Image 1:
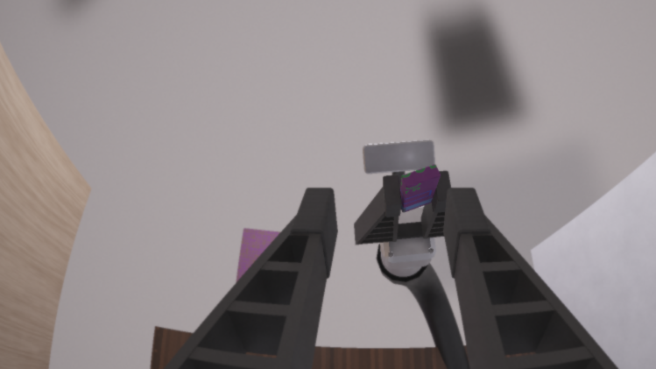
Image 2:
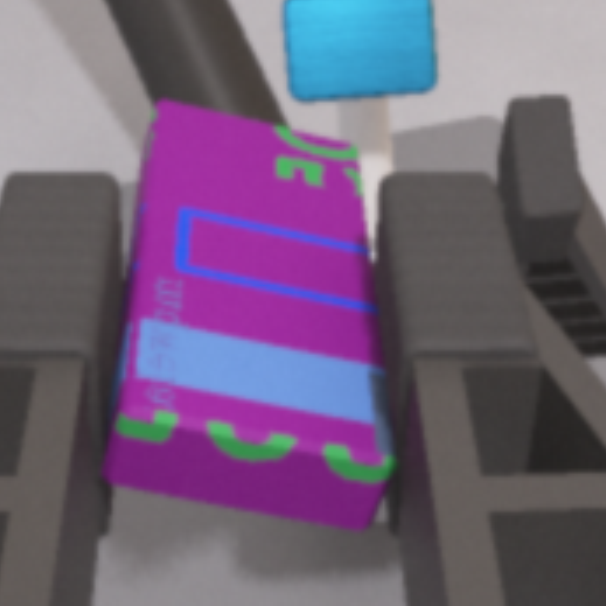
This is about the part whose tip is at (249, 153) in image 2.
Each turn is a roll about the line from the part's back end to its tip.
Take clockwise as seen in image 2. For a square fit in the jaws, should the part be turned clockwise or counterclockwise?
counterclockwise
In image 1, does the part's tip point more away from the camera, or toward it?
toward
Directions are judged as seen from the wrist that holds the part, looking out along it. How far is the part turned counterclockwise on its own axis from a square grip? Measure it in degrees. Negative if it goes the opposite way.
-15
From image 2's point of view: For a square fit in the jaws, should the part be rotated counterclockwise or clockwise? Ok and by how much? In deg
counterclockwise, 15°
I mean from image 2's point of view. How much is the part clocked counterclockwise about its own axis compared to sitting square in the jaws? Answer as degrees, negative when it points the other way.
-15
